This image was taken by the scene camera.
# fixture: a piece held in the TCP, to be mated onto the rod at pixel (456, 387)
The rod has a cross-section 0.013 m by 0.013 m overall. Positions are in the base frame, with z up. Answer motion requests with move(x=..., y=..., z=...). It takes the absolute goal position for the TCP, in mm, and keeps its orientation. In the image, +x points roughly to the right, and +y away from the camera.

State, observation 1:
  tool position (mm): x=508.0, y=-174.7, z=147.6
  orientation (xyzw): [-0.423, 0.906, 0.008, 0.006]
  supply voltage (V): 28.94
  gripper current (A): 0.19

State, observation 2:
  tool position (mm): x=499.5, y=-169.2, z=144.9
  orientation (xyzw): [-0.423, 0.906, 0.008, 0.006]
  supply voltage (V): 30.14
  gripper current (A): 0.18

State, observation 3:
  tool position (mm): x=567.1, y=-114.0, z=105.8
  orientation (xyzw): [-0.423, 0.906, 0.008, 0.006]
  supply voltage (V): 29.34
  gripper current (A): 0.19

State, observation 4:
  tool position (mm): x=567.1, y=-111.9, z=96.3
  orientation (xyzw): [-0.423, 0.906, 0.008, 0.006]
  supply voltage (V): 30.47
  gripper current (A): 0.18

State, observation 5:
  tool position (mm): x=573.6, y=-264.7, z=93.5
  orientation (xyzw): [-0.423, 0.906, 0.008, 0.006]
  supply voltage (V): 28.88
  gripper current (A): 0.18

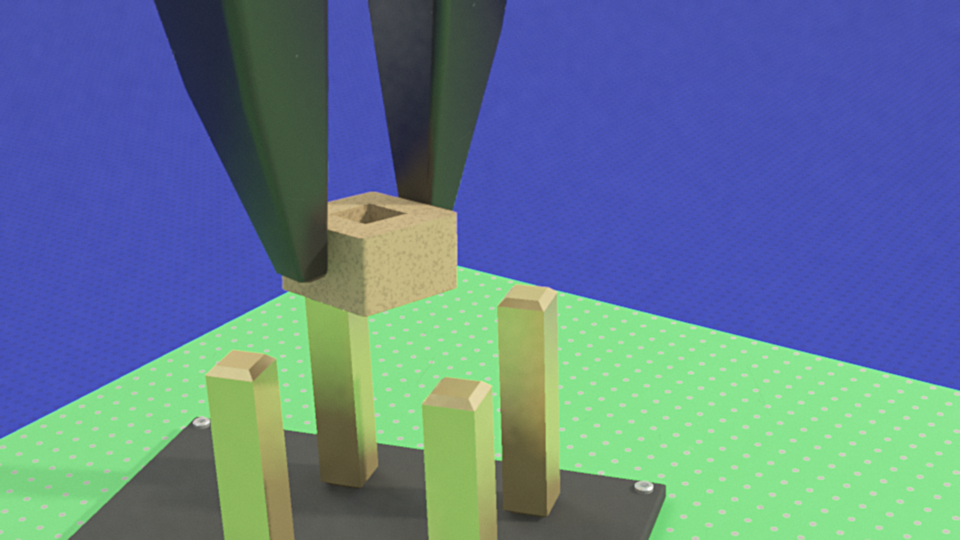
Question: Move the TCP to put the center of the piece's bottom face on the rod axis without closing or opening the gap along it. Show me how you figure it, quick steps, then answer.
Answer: Now at x=573.6, y=-264.7, z=93.5
Move by x=23.0, y=-24.2, z=0.0
x: 573.6 + 23.0 = 596.6
y: -264.7 - 24.2 = -288.9
z: 93.5 + 0.0 = 93.5
Final answer: move(x=596.6, y=-288.9, z=93.5)
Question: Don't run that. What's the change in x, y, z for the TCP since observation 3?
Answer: x=6.5, y=-150.7, z=-12.3
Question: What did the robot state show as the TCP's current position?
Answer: x=573.6, y=-264.7, z=93.5
